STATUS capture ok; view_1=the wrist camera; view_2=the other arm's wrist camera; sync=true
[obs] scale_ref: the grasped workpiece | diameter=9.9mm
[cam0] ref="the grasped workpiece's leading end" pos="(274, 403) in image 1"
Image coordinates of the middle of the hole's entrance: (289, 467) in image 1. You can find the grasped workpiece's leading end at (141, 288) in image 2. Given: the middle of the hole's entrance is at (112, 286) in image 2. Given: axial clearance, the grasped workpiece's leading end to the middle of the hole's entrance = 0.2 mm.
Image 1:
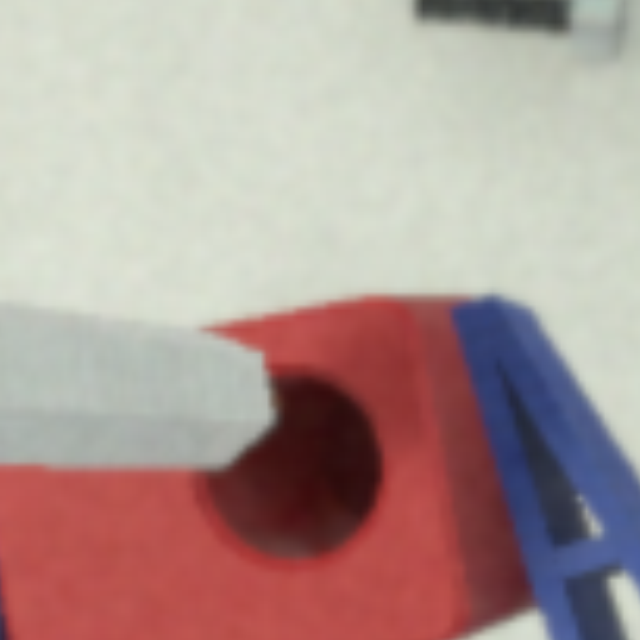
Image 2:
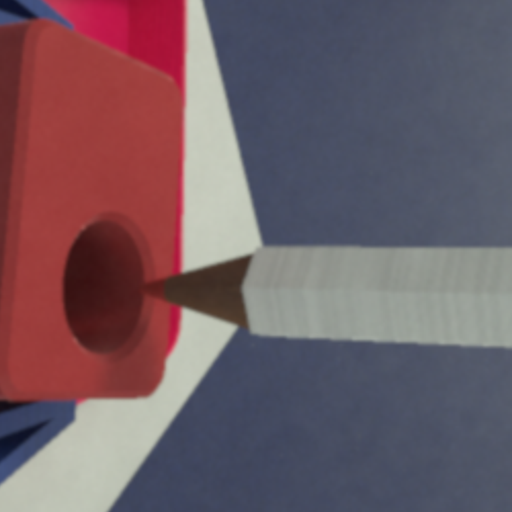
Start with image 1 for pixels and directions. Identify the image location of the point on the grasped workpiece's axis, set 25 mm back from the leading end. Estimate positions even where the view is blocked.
(161, 394)
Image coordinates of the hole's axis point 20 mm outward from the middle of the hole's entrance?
(203, 481)
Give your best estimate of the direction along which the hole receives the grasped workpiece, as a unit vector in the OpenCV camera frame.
[0.36, 0.02, 0.93]
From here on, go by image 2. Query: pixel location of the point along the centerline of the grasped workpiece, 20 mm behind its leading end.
(312, 293)
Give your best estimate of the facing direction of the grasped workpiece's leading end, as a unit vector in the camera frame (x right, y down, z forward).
[-0.90, 0.01, 0.44]
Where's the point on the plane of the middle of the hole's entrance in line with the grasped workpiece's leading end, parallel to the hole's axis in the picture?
(140, 288)
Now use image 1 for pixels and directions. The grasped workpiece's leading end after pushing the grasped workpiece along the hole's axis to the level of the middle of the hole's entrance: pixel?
(274, 403)
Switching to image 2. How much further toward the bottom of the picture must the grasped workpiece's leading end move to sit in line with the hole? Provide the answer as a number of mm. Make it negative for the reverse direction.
-0.1
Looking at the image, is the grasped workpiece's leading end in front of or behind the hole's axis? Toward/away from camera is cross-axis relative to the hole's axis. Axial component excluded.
behind
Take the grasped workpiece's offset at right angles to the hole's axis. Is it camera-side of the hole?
No.
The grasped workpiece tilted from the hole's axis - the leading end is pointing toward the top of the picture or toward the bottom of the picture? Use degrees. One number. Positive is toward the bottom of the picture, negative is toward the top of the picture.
-1
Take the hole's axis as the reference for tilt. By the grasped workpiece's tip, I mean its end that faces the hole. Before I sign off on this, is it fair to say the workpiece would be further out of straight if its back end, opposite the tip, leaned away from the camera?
Yes
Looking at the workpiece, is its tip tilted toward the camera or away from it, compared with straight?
toward
